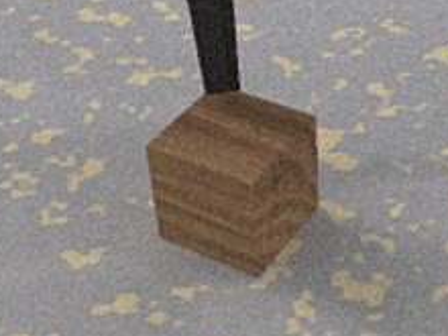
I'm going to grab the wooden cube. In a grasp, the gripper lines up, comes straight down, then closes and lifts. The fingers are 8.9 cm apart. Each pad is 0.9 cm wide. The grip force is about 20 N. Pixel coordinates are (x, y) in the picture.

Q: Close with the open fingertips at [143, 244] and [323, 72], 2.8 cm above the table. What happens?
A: It's held firmly, and lifts cleanly.
